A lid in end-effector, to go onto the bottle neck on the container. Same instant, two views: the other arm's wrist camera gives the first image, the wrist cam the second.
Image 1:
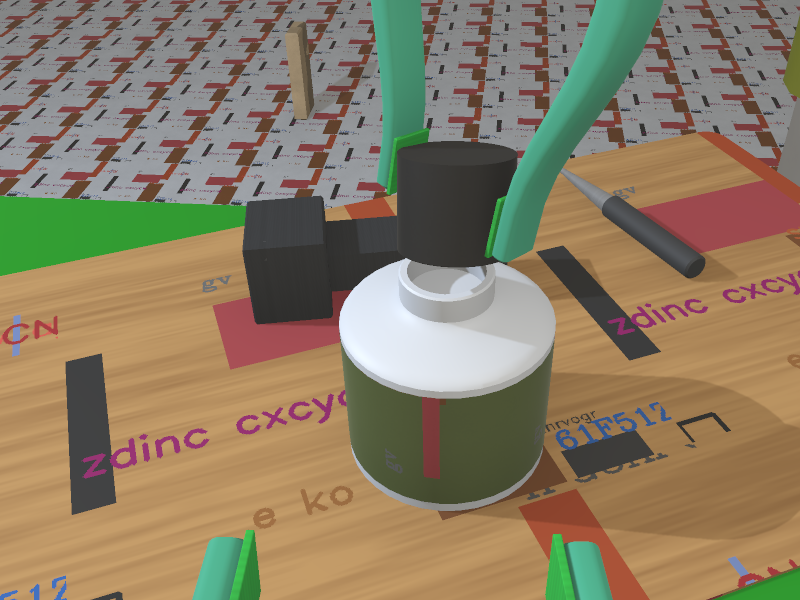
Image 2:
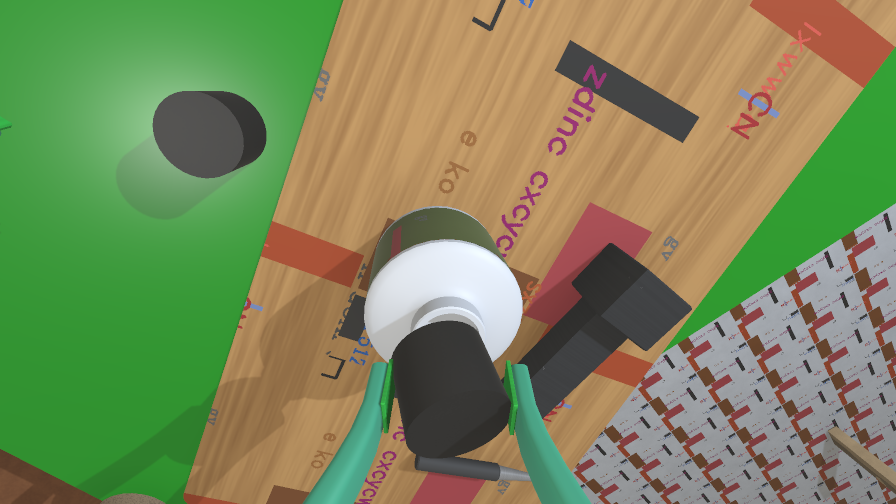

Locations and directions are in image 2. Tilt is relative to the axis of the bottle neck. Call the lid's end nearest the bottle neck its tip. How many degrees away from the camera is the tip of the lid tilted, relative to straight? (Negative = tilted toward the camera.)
-13.8°
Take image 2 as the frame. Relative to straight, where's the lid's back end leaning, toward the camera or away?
It's leaning away from the camera.
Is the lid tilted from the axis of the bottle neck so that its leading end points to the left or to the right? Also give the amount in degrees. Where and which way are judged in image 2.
Left, 8.6°
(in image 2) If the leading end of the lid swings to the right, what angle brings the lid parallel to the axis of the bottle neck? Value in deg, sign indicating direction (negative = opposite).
8.6
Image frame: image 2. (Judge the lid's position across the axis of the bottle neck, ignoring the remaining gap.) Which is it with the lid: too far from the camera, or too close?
Too close to the camera, 3.3 mm.
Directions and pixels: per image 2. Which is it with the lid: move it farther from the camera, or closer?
Move it farther from the camera, 3.3 mm.
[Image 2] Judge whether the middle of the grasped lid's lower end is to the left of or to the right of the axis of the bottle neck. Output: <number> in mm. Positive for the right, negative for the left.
-5.5
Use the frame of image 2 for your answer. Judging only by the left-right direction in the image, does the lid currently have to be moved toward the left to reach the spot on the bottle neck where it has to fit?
No
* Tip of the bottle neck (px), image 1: (446, 270)
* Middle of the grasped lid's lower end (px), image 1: (454, 248)
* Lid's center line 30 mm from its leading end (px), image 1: (456, 155)
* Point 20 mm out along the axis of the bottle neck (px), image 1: (446, 219)
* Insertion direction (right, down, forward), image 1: [0.03, 0.79, 0.61]
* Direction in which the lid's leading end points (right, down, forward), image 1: [0.00, 0.93, 0.37]
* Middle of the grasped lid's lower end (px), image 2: (437, 354)
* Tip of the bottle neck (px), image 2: (449, 340)
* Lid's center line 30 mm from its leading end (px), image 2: (459, 423)
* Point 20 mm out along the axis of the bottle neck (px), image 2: (454, 371)
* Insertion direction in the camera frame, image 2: [-0.10, -0.38, 0.92]
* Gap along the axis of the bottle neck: 12.6 mm
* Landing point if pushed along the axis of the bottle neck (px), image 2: (435, 336)
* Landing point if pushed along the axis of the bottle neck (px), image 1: (454, 280)
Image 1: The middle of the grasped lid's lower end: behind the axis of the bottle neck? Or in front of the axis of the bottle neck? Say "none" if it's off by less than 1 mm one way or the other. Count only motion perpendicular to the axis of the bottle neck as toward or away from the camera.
In front
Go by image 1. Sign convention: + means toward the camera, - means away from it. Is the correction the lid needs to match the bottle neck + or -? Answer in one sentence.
The correction is -.
